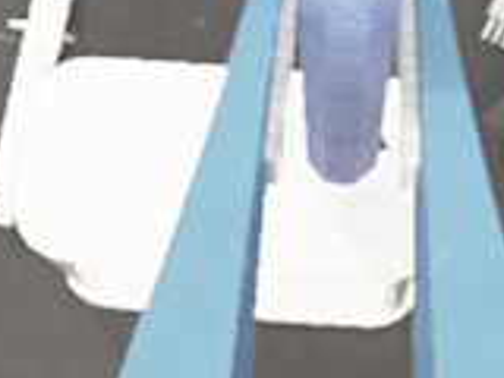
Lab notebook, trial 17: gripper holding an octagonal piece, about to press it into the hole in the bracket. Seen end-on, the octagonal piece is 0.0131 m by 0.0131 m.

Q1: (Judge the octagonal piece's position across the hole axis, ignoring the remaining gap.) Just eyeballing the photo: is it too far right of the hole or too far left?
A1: It's too far left.
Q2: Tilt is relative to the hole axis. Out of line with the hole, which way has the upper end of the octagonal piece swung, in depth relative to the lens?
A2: Toward the lens
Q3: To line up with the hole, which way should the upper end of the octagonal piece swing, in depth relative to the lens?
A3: Away from the lens
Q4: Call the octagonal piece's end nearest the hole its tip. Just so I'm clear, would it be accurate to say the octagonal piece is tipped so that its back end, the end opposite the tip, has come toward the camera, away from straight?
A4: Yes
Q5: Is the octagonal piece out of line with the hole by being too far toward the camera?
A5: Yes
